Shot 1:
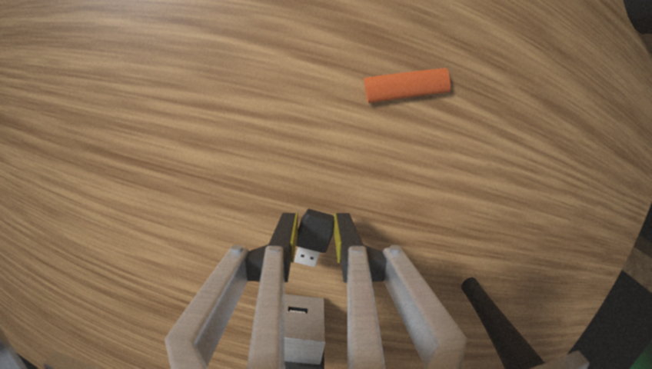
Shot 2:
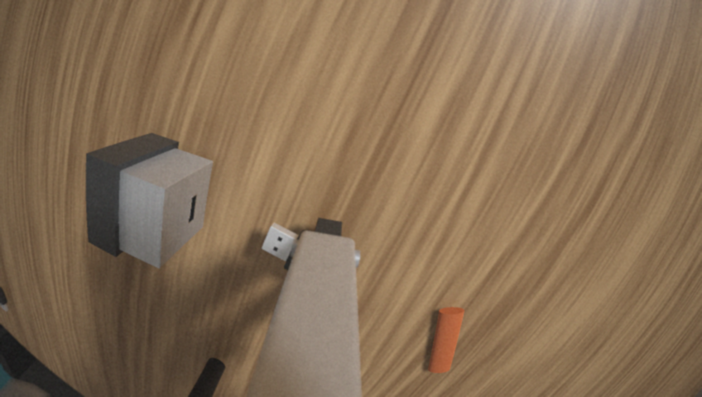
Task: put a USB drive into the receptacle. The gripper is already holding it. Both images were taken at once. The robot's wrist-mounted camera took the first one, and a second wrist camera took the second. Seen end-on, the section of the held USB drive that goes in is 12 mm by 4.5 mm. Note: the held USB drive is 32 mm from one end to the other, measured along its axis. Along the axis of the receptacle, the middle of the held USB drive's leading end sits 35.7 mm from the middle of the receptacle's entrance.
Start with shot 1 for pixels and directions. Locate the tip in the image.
(304, 262)
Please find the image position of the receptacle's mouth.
(297, 310)
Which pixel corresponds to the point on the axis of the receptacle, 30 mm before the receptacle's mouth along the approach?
(303, 271)
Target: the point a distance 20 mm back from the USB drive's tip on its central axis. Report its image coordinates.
(314, 233)
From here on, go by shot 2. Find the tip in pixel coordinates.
(267, 235)
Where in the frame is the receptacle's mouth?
(192, 208)
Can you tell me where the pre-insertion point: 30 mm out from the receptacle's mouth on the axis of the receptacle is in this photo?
(254, 231)
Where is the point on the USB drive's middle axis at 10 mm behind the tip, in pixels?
(288, 246)
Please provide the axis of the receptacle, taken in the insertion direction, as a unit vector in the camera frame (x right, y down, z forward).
[-0.95, -0.31, -0.04]
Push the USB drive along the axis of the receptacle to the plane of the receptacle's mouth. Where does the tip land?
(193, 208)
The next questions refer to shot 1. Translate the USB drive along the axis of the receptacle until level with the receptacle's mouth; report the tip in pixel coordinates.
(298, 309)
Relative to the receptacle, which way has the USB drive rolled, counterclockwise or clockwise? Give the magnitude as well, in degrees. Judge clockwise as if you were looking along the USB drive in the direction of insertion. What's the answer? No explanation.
0°
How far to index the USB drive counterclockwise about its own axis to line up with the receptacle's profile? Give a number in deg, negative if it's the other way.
0
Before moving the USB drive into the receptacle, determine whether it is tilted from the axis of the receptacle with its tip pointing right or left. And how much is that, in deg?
left, 9°
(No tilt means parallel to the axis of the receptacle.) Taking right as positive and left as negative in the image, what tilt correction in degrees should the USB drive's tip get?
9°
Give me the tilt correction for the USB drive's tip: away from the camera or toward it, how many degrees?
Toward the camera, 3°
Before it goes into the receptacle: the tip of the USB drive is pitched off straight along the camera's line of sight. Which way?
Away from the lens
